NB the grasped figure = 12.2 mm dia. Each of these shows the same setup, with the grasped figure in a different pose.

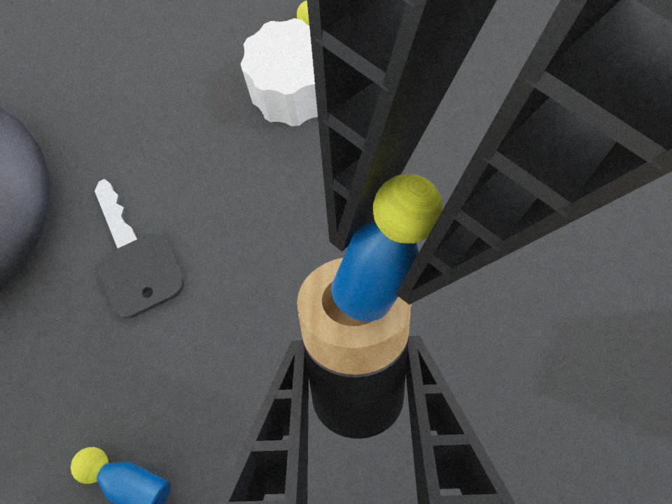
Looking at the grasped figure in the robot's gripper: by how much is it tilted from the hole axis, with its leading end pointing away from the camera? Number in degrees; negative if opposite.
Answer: +5
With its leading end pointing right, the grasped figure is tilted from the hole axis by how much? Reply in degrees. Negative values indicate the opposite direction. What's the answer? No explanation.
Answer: -17
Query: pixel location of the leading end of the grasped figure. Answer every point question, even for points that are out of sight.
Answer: [361, 294]
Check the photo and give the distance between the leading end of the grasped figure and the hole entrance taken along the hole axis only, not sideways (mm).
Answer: 2.3

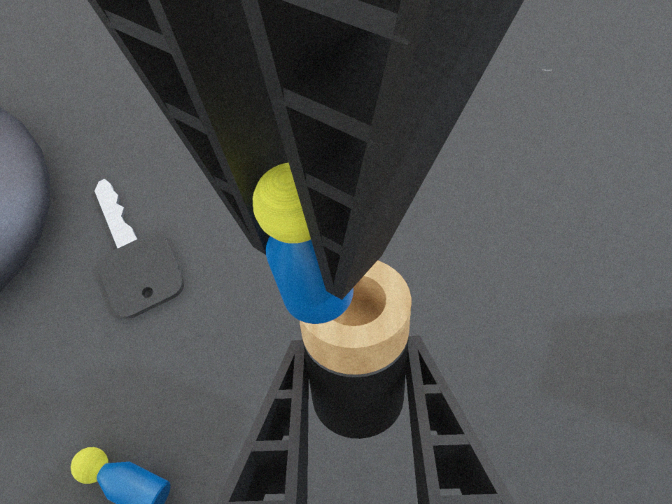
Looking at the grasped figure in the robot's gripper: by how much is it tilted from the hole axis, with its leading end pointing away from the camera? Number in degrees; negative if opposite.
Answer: +9
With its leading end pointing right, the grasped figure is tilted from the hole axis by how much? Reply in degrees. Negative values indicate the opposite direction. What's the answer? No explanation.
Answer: +4
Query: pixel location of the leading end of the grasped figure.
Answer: [318, 293]
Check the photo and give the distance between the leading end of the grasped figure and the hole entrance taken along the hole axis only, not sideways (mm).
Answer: 12.0

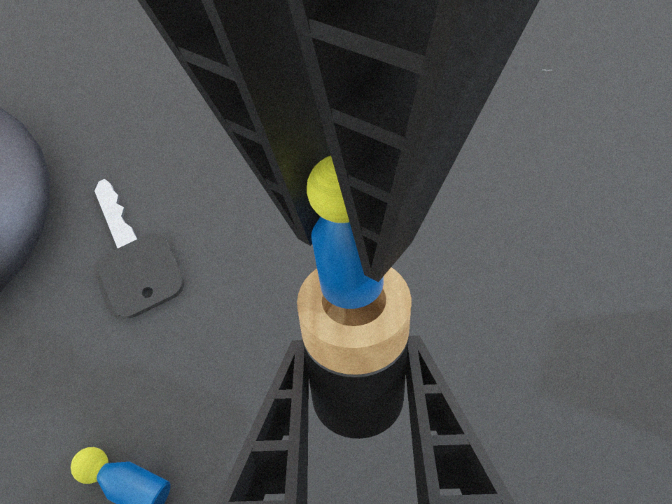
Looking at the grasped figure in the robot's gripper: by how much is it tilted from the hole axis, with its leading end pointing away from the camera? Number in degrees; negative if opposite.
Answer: +3
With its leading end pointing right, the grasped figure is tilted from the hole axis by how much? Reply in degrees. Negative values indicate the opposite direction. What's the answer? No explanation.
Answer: +2
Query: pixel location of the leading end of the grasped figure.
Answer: [352, 283]
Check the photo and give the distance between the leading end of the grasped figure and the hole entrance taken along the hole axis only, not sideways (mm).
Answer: 2.9

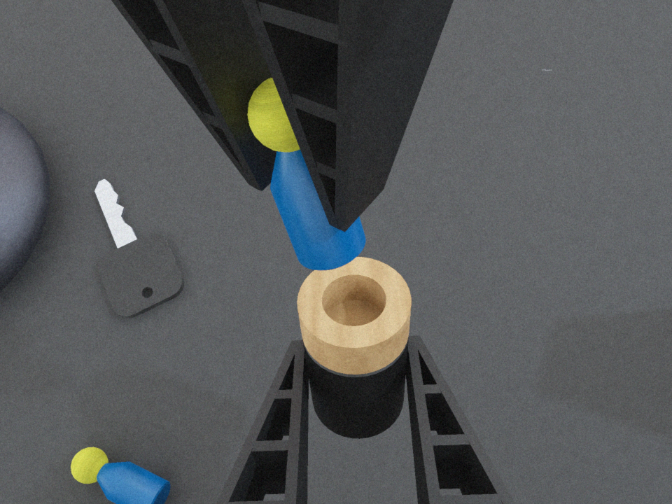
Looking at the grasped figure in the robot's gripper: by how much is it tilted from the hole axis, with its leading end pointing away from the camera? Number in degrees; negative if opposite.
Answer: -10
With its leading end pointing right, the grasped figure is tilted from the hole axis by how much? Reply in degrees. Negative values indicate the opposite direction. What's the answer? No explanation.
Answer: +12
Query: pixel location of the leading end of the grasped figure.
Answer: [331, 248]
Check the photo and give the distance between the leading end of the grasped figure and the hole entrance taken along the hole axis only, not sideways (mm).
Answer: 16.9

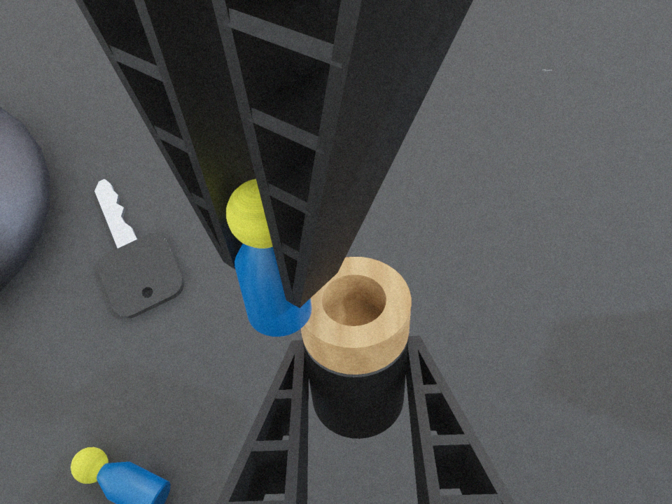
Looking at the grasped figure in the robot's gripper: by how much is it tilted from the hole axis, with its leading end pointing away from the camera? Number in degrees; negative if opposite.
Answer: 0
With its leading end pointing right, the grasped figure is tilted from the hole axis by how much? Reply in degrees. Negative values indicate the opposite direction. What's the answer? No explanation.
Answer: 0
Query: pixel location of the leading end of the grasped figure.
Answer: [279, 311]
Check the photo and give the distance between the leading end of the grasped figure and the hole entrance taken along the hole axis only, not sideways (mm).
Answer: 1.8

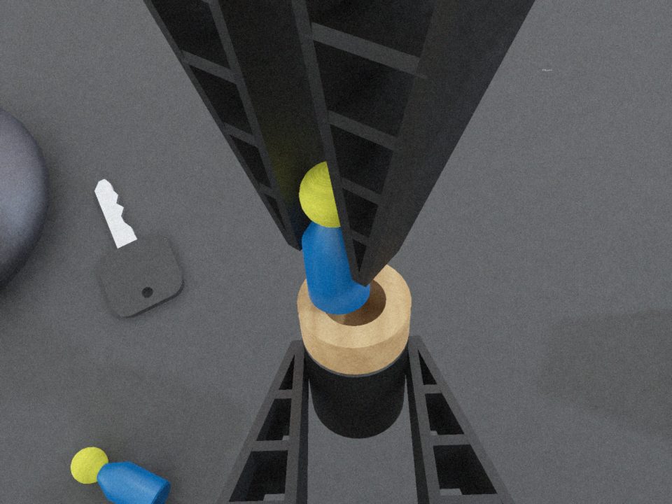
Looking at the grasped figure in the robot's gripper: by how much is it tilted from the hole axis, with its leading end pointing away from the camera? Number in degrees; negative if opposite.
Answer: 0
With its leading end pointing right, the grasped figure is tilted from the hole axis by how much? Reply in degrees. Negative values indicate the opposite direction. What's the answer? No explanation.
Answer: 0
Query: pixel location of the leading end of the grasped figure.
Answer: [339, 290]
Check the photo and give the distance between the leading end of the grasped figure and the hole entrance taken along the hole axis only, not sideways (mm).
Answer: 0.1

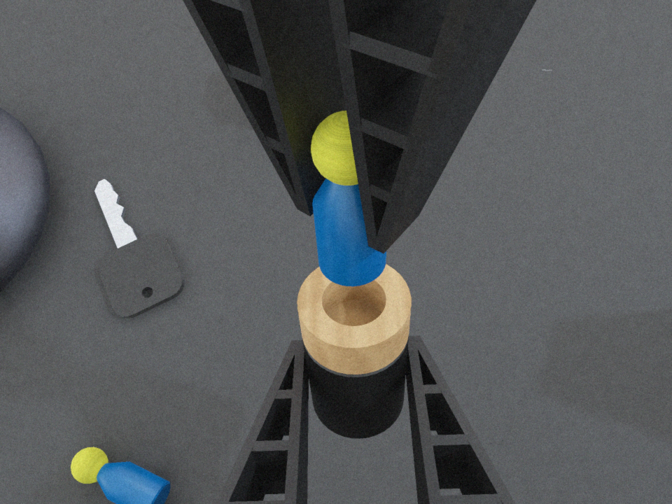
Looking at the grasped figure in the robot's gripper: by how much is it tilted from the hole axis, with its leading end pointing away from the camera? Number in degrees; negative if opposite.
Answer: 0
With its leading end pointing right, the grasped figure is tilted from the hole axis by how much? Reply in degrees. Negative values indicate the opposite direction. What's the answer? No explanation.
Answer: 0
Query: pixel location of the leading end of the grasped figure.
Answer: [352, 261]
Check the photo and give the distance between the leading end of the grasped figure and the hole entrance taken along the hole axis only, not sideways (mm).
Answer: 11.2

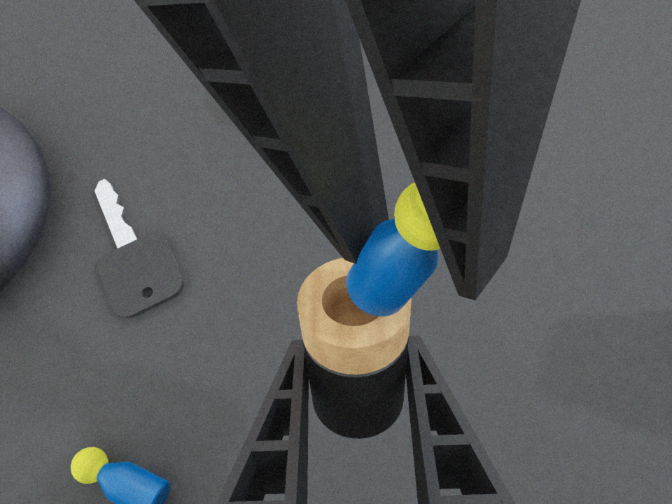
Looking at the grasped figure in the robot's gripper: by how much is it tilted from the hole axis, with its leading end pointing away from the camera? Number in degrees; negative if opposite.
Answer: +12
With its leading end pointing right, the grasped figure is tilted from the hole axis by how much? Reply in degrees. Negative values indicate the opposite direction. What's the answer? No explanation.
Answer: -18
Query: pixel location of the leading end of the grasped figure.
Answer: [376, 287]
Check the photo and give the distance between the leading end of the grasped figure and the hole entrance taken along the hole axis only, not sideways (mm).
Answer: 4.4
